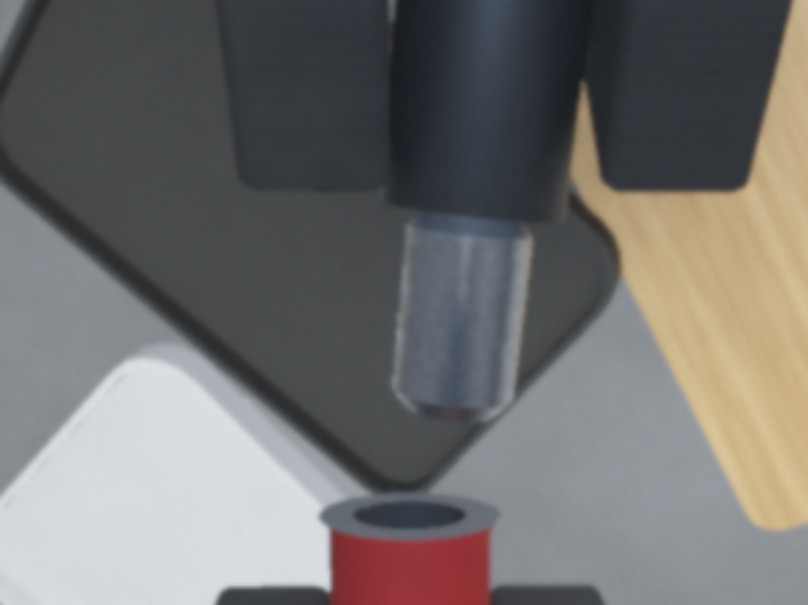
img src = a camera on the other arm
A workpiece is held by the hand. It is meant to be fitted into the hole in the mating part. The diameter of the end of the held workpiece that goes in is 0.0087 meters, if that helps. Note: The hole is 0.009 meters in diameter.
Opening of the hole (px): x=409, y=515
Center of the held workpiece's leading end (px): x=450, y=411
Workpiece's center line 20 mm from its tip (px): x=482, y=117
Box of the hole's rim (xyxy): [352, 501, 466, 529]
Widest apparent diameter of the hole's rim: 113 px
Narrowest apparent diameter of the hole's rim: 29 px
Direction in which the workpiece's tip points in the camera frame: [-0.10, 0.92, 0.38]
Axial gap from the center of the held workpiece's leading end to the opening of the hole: 9.1 mm
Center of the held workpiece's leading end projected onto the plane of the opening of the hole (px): x=450, y=532
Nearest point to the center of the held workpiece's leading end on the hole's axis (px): x=409, y=400

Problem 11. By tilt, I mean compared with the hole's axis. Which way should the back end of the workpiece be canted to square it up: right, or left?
It should be canted left.

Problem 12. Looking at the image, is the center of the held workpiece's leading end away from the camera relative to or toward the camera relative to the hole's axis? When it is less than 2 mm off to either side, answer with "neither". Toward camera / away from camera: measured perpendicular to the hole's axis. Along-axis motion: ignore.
Toward

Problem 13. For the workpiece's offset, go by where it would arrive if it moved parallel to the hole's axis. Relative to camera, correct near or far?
Far

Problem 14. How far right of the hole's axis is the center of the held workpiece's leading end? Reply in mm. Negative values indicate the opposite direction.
3.1

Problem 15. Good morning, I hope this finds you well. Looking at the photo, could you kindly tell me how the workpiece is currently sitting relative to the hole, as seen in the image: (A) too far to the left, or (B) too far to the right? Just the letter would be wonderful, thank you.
B

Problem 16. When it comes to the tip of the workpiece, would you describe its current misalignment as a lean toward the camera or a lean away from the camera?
Away

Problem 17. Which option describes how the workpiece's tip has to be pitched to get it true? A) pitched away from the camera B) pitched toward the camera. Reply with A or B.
B
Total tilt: 6 degrees
